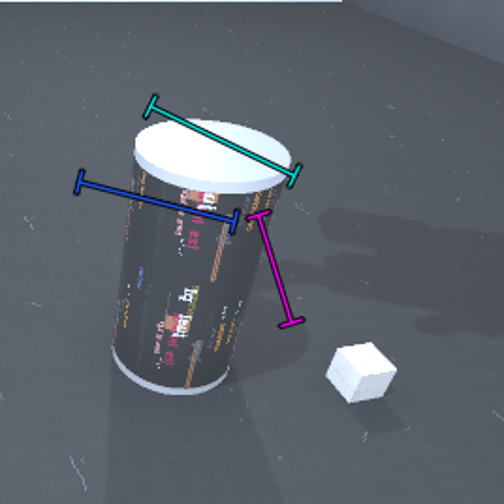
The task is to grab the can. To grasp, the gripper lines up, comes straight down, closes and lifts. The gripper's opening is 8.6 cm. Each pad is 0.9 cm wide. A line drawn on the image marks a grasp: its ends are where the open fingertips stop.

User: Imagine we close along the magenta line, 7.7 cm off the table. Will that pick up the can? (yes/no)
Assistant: no
